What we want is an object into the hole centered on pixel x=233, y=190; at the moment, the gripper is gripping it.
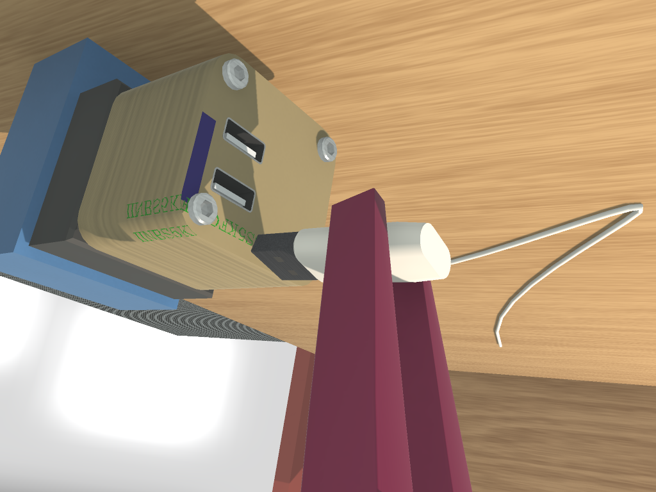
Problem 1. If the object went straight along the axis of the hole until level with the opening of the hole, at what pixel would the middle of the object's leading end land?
[251, 259]

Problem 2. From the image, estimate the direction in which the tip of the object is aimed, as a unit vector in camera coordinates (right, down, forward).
[-0.80, 0.04, 0.60]

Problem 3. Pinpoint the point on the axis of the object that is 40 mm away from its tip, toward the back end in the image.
[435, 251]

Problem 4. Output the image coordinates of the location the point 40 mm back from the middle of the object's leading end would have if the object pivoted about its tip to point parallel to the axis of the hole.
[436, 244]

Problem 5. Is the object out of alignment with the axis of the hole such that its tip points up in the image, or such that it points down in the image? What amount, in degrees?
up, 2°

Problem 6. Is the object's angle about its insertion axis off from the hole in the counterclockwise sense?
No.

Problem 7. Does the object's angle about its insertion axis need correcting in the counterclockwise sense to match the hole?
Yes.

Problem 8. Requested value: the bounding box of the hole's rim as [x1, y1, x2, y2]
[211, 168, 254, 211]

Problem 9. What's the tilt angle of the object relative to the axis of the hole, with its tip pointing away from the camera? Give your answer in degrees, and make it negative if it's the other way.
1

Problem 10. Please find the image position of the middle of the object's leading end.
[269, 257]

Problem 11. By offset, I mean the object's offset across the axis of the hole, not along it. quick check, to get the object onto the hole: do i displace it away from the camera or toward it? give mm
toward the camera, 2.6 mm

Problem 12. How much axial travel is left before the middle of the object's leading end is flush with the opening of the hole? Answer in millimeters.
5.5 mm
